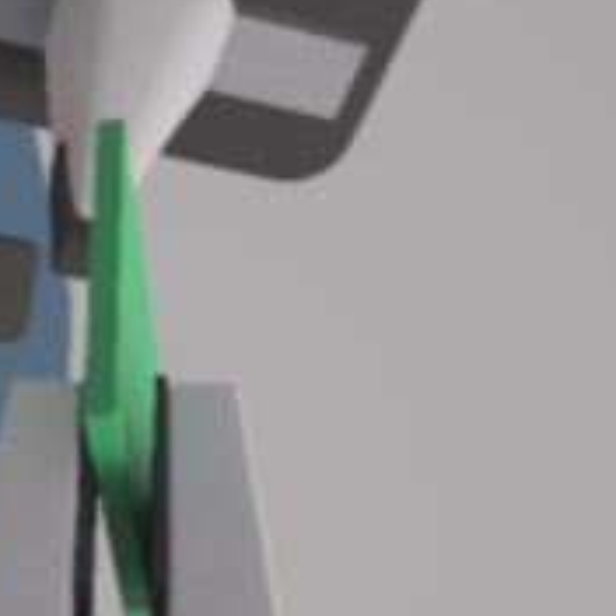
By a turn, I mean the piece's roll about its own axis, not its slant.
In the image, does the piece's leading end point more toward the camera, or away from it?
away
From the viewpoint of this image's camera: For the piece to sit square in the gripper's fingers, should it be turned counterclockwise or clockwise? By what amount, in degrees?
8° clockwise
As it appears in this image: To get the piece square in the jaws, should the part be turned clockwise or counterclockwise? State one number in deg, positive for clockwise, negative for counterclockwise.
8
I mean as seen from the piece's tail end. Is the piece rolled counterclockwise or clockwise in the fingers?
counterclockwise
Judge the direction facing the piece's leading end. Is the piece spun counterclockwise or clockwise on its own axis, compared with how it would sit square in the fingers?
clockwise
